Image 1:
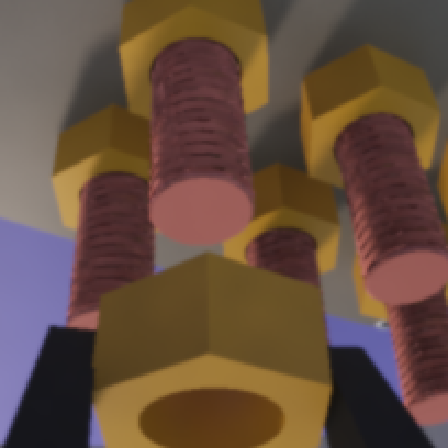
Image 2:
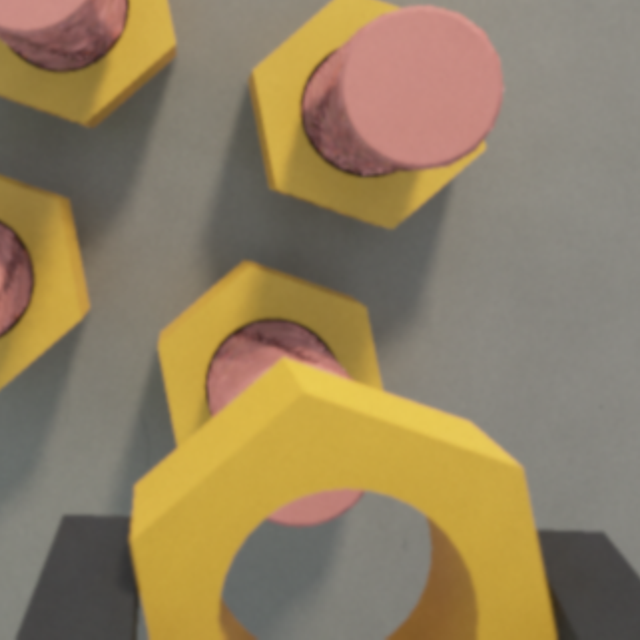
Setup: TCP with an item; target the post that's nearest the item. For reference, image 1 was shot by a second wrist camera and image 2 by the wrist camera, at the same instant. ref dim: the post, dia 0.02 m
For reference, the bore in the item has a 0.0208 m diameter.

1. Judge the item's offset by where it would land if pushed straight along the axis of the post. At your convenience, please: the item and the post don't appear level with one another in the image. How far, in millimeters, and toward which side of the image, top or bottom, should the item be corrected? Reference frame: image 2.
Toward the top, 3.8 mm

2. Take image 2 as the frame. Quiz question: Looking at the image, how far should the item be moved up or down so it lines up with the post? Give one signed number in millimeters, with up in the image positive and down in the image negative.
+3.8 mm

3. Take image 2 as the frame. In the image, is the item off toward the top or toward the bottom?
Bottom
